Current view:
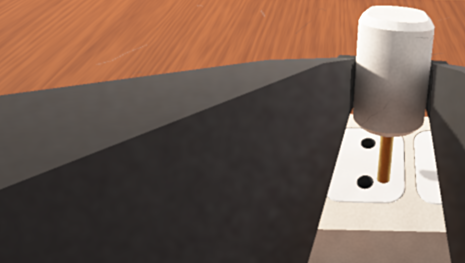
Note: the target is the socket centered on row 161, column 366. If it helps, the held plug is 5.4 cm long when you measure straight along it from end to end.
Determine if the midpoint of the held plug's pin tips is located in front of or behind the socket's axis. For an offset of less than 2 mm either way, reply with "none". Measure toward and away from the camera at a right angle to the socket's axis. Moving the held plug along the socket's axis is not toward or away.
In front
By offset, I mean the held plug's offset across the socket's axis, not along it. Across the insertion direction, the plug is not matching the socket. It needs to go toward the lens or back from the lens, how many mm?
Back from the lens, 10.3 mm.
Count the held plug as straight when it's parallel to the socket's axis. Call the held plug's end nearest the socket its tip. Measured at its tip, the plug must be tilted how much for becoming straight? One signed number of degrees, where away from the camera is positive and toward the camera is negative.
+18°
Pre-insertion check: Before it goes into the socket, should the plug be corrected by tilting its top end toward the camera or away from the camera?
Its top end should be tilted 18° toward the camera.
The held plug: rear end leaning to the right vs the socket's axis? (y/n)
Yes
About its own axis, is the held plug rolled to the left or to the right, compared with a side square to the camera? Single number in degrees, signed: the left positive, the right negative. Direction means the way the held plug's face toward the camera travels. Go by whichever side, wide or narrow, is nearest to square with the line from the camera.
-1
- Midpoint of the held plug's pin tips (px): [384, 165]
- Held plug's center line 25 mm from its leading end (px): [390, 97]
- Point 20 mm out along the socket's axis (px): [367, 122]
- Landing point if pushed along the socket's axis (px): [383, 184]
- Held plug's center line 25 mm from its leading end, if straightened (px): [387, 110]
